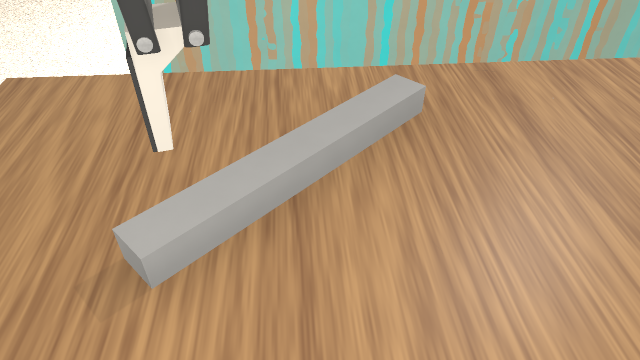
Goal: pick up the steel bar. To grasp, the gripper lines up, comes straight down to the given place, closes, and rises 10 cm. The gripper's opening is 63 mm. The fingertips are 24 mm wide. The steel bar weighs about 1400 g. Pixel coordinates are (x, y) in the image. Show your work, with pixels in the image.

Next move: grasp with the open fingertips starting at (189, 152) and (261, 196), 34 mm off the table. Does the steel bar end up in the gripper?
Way in: clear.
Between the pads: nothing. They close 10 mm short of it.
Answer: No.
